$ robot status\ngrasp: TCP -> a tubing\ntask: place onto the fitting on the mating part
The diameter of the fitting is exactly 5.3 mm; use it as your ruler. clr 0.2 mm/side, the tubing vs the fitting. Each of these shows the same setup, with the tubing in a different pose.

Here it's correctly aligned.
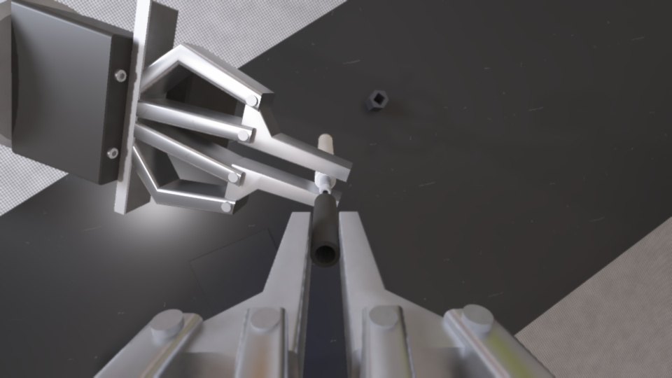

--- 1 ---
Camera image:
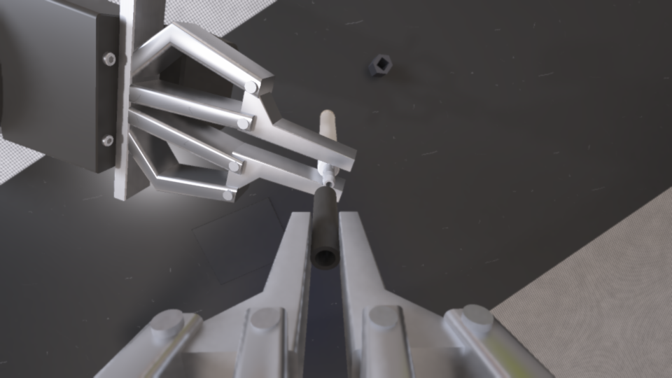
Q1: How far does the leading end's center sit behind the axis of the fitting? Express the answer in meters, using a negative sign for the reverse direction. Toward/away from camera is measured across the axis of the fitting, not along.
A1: 0.0000
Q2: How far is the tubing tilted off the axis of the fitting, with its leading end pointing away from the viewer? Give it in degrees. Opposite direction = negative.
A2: 0
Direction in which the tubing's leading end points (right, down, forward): [-0.03, -0.45, 0.89]
